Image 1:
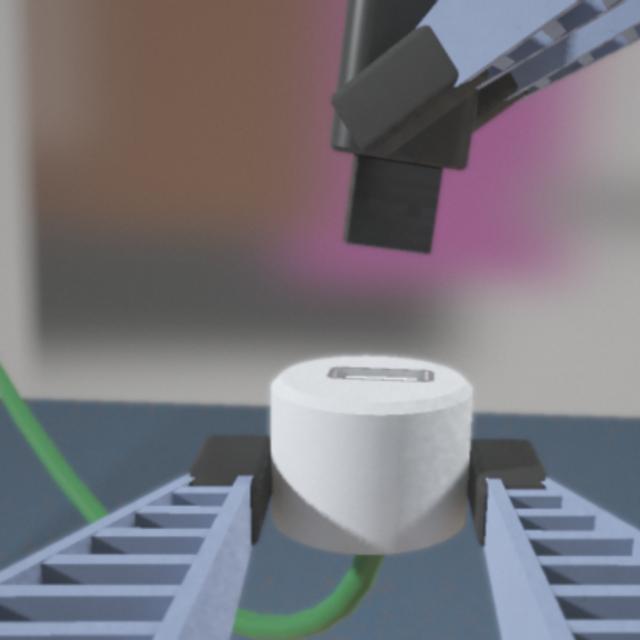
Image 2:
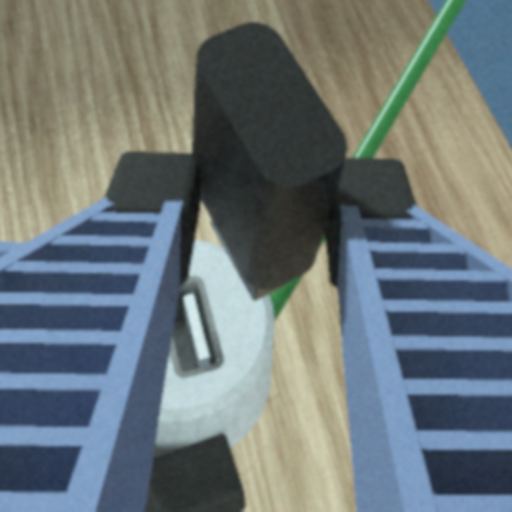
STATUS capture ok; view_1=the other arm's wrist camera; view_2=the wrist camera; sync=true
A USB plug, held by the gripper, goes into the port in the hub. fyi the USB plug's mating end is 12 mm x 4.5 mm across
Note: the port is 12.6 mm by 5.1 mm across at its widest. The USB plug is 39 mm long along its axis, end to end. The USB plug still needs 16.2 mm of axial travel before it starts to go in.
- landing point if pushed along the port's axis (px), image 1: (383, 360)
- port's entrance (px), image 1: (381, 374)
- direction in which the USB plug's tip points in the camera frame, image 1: [-0.15, 0.97, 0.20]
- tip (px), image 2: (246, 254)

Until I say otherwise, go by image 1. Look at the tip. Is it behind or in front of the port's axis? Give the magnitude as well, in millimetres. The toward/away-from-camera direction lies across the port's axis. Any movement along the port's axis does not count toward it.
behind, 8.0 mm

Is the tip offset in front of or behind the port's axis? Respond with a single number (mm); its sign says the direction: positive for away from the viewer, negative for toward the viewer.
+8.0
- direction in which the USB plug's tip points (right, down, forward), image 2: [-0.13, 0.53, 0.84]
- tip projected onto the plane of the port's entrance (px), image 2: (245, 309)
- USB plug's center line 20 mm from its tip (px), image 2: (257, 186)

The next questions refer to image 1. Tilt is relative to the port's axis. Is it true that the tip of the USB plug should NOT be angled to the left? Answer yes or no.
yes

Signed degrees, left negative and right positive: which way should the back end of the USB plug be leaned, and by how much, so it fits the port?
-6.2°

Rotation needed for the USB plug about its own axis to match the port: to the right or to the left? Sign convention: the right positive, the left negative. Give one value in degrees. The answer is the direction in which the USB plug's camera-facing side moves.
-13.7
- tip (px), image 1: (386, 248)
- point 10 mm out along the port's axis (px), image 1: (383, 301)
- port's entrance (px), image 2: (189, 325)
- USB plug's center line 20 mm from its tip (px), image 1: (406, 100)

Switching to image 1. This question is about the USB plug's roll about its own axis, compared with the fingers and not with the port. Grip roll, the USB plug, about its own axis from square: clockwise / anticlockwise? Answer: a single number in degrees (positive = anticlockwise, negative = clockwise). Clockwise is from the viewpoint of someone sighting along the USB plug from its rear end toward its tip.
+30.4

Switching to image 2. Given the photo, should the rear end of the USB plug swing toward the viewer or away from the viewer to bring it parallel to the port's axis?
away

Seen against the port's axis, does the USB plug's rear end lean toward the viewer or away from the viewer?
toward
